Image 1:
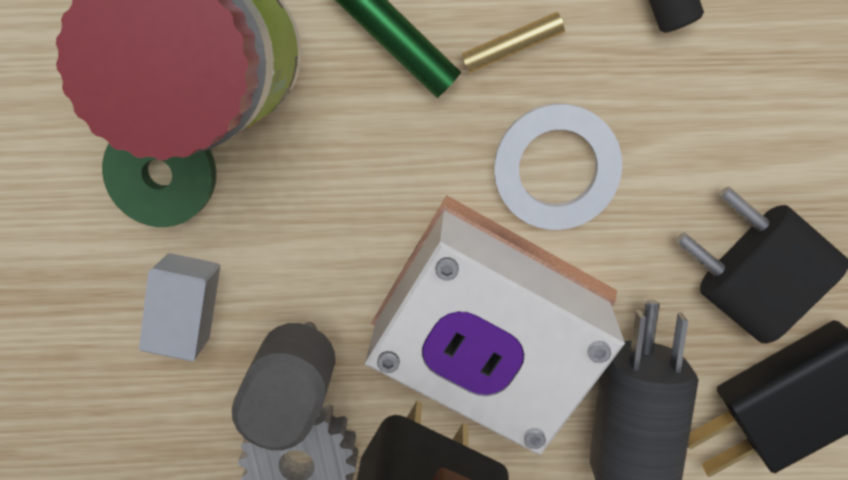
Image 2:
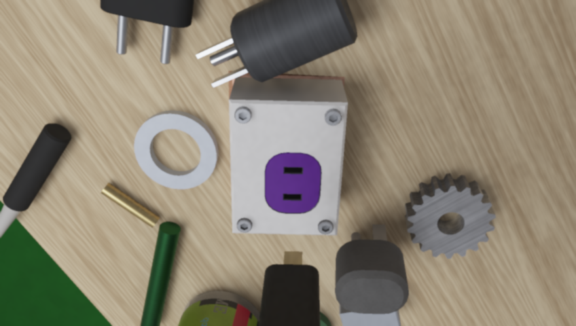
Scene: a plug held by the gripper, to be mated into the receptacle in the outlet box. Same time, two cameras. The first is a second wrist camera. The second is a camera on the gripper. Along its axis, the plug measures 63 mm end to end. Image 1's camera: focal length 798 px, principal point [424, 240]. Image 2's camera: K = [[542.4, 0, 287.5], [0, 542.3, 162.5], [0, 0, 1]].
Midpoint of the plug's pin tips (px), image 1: [436, 421]
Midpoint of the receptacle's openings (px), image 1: [472, 354]
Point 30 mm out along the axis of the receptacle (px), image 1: [472, 410]
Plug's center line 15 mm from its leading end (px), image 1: [434, 457]
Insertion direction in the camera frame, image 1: [0.06, -0.36, 0.93]
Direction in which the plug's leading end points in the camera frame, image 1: [0.04, -0.33, 0.94]
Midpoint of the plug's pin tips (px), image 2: [293, 267]
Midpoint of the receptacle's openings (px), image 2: [292, 184]
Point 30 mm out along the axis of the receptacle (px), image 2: [293, 224]
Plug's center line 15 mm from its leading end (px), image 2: [292, 295]
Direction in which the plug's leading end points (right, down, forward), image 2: [0.04, -0.45, 0.89]
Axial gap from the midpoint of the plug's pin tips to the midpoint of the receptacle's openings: 42.6 mm
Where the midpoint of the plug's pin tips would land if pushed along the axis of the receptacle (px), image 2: [292, 204]
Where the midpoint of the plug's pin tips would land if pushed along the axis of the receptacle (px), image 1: [443, 339]

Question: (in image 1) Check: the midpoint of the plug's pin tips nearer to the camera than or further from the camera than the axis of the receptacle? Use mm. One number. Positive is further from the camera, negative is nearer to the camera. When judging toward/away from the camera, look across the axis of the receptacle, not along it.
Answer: -4.4

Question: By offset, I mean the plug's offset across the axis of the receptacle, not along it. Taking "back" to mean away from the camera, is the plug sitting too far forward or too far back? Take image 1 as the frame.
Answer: too far forward

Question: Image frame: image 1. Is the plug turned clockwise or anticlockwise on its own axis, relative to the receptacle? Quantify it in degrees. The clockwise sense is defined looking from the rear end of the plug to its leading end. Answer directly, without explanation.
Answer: 1° anticlockwise

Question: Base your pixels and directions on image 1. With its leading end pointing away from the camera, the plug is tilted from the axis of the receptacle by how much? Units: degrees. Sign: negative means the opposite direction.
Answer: 2
